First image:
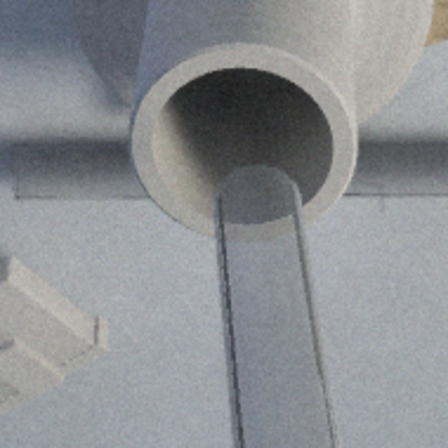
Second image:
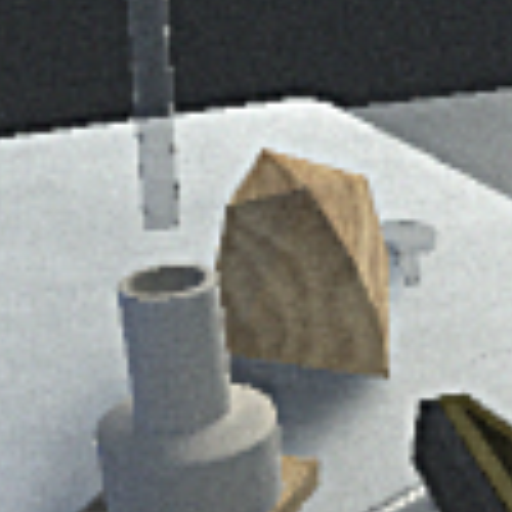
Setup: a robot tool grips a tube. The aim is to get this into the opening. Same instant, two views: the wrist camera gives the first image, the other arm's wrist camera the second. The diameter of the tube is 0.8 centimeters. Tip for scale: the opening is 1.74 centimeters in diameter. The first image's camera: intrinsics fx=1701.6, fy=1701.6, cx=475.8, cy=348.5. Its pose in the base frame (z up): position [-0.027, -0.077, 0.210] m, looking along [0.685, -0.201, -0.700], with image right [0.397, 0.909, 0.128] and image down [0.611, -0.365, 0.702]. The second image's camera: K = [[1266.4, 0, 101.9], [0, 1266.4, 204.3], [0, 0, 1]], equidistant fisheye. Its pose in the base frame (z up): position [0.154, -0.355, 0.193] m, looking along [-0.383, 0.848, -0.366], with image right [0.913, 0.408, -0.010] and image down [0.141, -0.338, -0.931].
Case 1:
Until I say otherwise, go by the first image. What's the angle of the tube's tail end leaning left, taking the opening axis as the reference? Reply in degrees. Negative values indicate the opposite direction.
-5

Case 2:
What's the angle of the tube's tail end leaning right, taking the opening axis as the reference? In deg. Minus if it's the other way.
5

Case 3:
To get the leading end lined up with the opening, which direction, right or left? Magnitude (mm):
1.5 mm left

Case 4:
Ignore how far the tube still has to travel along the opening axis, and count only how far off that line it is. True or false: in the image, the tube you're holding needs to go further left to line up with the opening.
True
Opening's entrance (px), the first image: (243, 148)
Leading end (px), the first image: (256, 203)
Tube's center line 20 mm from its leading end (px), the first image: (272, 331)
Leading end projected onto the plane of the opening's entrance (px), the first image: (259, 138)

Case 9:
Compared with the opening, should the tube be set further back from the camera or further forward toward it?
Further back
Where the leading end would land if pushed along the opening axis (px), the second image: (168, 276)
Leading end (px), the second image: (161, 225)
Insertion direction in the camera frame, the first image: [-0.08, -0.59, 0.80]
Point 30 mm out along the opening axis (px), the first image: (233, 330)
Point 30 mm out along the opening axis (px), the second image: (148, 146)
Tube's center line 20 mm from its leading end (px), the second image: (155, 133)
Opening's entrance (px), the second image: (166, 280)
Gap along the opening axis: 11.9 mm
